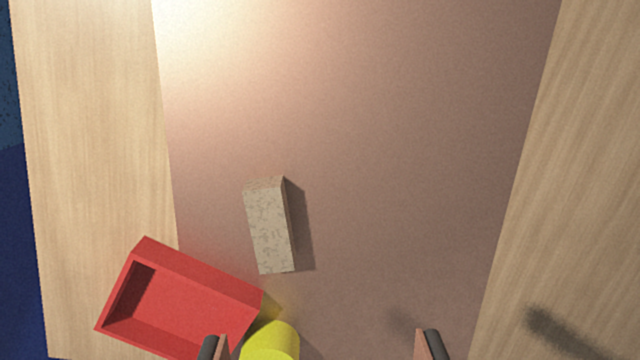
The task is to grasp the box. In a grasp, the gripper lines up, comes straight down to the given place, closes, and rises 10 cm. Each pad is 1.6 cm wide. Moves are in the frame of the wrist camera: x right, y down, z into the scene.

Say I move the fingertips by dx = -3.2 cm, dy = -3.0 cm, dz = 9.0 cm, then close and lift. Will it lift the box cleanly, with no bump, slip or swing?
No

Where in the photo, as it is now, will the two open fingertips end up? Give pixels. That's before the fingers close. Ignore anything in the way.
[215, 235] and [328, 233]

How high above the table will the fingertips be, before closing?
2.3 cm

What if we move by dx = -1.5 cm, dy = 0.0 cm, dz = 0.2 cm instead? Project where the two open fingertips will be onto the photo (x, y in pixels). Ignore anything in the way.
[192, 346] and [375, 341]

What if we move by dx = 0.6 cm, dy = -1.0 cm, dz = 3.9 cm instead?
[262, 290] and [406, 287]

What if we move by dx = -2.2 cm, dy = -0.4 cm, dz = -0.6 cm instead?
[166, 345] and [359, 340]
